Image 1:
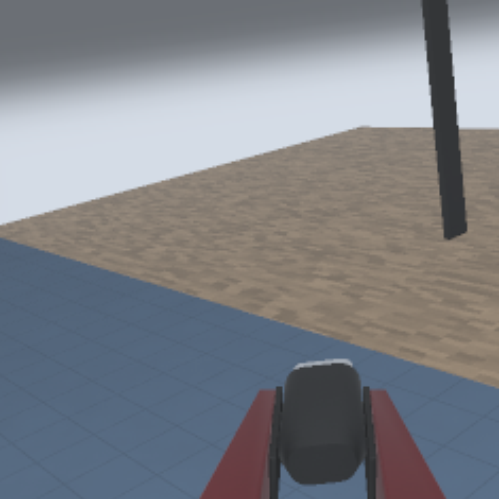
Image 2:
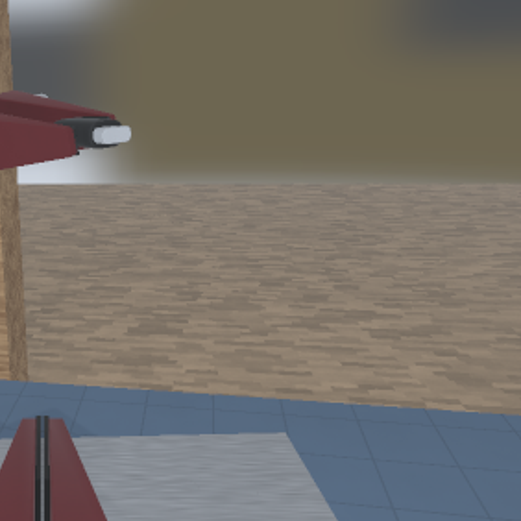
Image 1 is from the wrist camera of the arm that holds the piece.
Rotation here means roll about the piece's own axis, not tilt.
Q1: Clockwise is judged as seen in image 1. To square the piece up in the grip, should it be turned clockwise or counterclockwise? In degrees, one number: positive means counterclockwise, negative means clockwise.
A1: -7.4
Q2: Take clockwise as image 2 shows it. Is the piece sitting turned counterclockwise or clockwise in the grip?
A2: clockwise
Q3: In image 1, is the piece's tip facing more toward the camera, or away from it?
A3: away
